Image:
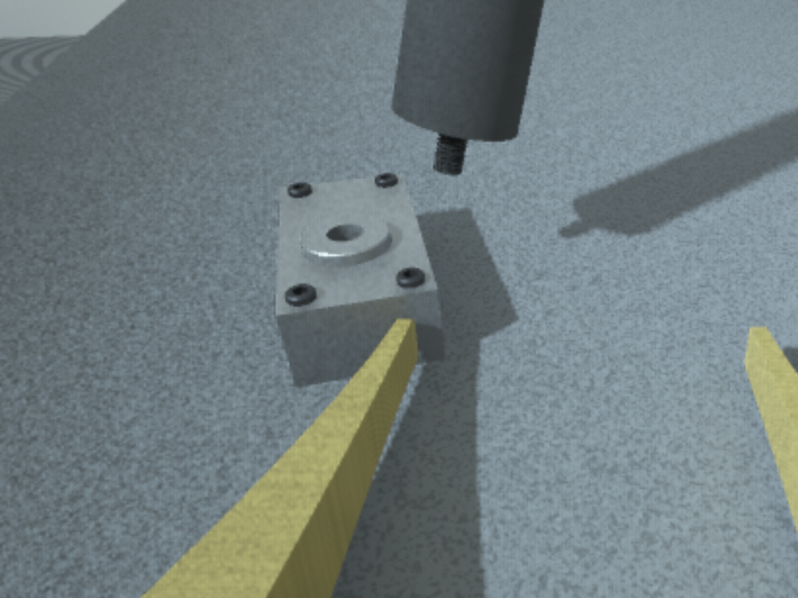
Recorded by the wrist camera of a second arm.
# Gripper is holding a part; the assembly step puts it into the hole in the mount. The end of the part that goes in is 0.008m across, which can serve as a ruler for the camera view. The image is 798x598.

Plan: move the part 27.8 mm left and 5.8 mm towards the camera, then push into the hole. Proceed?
Not yet. Swing the part's rear end 15° left and 4° towards the camera, pivoting on its tip. Then make that move, and push it straight in.
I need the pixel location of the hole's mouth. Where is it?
[345, 232]
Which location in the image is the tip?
[447, 170]
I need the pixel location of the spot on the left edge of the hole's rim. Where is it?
[326, 234]
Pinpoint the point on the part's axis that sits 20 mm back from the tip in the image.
[460, 95]
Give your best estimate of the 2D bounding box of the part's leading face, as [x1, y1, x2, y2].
[432, 165, 461, 175]
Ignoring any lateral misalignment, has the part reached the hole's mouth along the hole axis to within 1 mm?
no
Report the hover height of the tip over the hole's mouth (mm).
12.1
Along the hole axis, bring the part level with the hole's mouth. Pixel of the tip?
[451, 211]
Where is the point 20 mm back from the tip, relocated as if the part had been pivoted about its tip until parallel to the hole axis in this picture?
[440, 95]
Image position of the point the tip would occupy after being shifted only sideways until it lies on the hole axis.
[337, 190]
